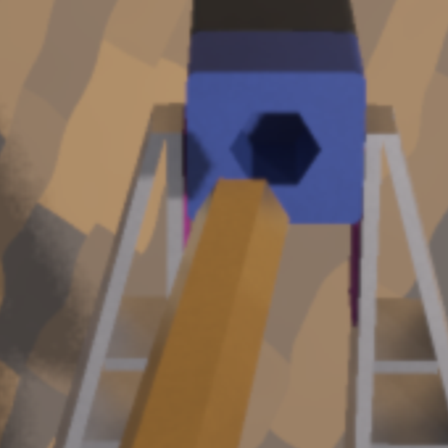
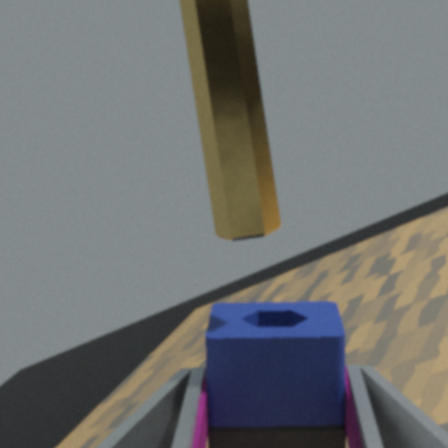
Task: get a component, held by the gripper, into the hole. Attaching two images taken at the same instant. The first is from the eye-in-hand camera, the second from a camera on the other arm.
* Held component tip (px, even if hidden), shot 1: (243, 213)
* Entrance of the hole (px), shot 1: (275, 149)
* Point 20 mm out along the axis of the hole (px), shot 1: (279, 236)
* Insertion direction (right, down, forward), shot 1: [0.02, -0.34, 0.94]
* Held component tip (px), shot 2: (249, 233)
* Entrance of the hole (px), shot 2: (274, 318)
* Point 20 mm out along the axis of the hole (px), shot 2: (272, 178)
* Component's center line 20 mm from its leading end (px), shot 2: (227, 91)
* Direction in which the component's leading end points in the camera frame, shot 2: [0.15, 0.98, 0.10]
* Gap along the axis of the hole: 12.4 mm
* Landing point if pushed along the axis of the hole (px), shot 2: (250, 321)
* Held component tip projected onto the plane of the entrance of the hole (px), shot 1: (242, 160)
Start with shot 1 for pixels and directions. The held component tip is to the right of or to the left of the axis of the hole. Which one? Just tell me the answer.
Left
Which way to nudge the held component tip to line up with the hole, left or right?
Right
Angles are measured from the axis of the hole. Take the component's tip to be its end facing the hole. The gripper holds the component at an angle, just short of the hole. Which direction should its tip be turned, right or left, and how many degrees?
Left, 7 degrees
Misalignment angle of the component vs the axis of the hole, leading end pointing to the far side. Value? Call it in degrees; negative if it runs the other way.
-1
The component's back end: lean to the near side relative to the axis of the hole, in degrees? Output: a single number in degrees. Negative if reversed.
-1
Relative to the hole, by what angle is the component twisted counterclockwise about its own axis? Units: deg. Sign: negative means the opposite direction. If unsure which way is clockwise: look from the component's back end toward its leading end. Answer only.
1
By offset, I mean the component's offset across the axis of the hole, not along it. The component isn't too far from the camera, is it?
Yes, it is.
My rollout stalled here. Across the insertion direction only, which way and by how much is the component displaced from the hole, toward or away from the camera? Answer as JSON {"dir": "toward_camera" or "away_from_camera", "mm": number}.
{"dir": "away_from_camera", "mm": 1.2}
